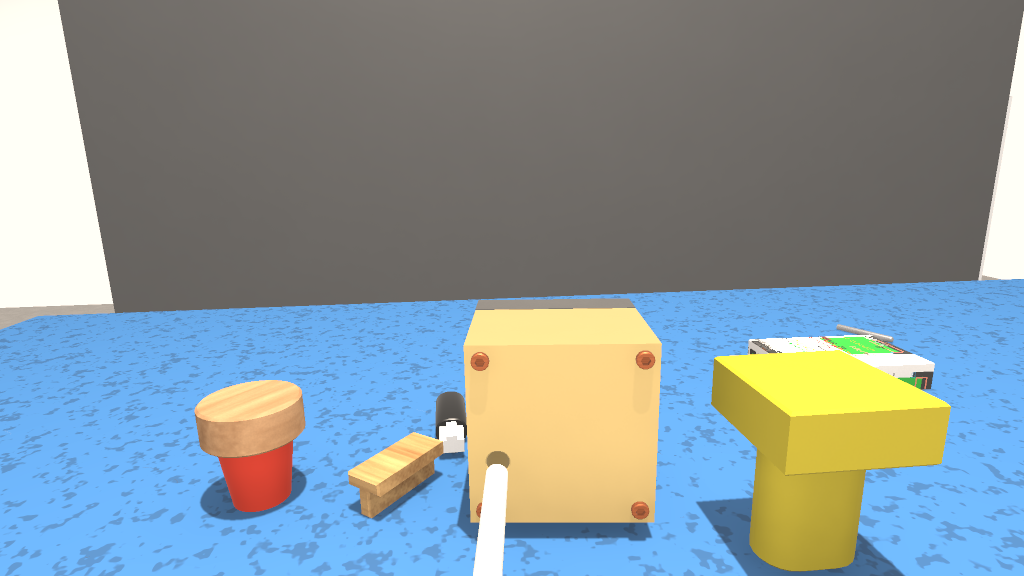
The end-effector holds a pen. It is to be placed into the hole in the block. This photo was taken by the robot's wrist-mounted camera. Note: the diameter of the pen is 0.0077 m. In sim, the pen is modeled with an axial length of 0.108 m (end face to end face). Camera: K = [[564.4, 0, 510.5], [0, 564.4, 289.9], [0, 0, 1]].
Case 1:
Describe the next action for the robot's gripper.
It's lined up and straight, so slide it straight in.

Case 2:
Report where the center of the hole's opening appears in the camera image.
(497, 462)

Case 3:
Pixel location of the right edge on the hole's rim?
(509, 463)

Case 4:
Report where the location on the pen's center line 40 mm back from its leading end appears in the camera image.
(490, 550)

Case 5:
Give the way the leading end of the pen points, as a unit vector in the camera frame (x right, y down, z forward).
[0.03, -0.22, 0.97]

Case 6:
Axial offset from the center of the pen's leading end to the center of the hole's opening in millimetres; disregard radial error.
7 mm

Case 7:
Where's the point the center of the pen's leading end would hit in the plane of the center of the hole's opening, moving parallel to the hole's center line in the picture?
(498, 462)

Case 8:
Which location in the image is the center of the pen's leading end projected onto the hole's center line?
(496, 472)
